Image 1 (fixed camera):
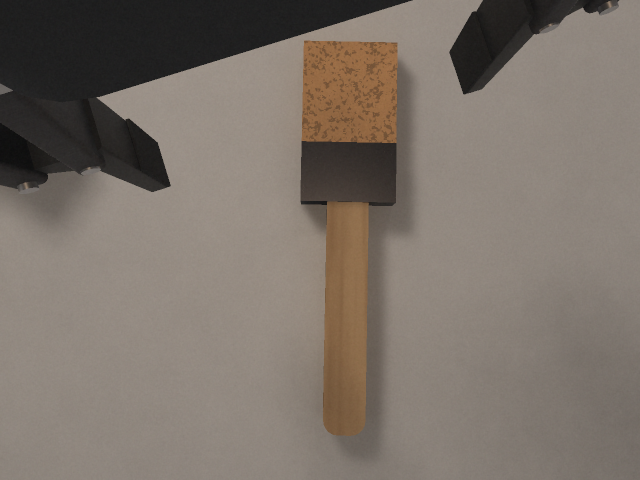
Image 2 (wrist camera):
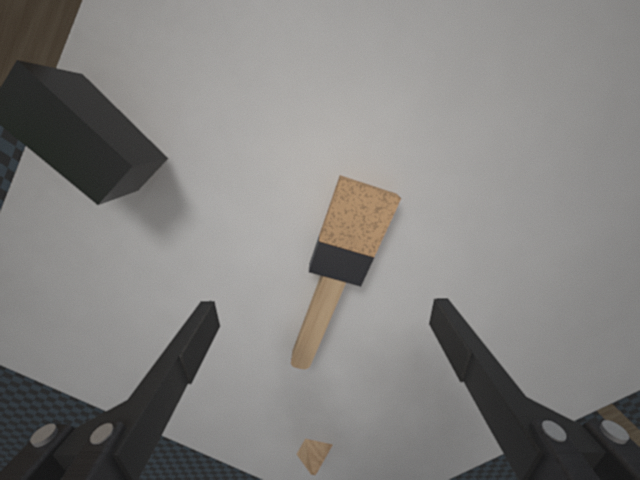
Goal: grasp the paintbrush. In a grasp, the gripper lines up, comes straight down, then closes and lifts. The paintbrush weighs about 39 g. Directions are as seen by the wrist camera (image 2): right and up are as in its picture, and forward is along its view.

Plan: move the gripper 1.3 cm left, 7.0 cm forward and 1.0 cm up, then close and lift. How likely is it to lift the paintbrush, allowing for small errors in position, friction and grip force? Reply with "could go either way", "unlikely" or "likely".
could go either way

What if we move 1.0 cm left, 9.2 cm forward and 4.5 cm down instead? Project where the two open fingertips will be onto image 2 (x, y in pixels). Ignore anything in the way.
(249, 335) and (370, 334)

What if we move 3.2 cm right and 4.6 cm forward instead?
(295, 293) and (450, 291)
